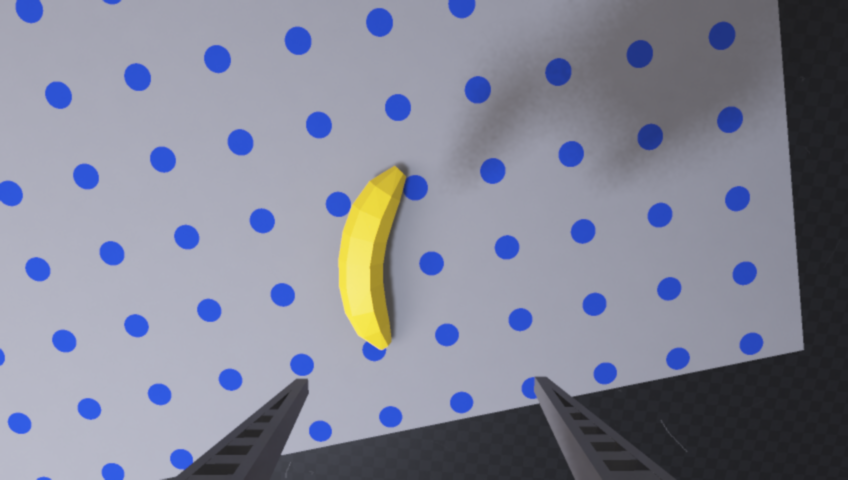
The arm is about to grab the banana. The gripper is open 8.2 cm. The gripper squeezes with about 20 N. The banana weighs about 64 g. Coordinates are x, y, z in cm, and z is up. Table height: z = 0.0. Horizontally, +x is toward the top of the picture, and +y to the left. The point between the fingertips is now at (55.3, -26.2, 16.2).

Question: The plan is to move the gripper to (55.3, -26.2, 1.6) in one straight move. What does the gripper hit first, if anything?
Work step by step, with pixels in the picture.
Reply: Path of the gripper's tip: (421, 385) to (421, 282)
Height above the table: 16.2 cm to 1.6 cm
After 13.6 cm, a finger hits the banana at (356, 282).
Answer: The banana
